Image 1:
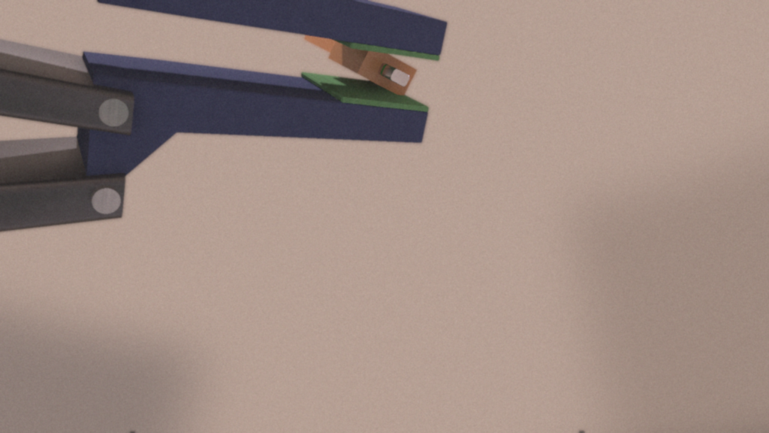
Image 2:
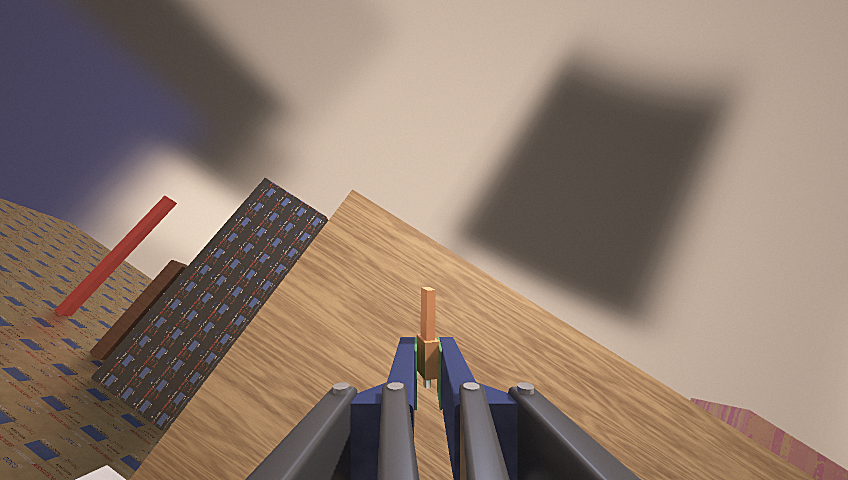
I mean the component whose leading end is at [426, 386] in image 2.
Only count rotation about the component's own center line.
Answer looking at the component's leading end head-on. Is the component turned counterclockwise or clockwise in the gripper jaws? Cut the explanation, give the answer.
Clockwise

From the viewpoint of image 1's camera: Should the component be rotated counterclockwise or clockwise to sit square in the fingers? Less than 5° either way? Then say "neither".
Counterclockwise

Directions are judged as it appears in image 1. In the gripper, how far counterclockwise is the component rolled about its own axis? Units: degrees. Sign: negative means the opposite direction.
-18

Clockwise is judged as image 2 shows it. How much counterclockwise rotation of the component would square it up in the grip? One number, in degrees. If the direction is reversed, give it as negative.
-18
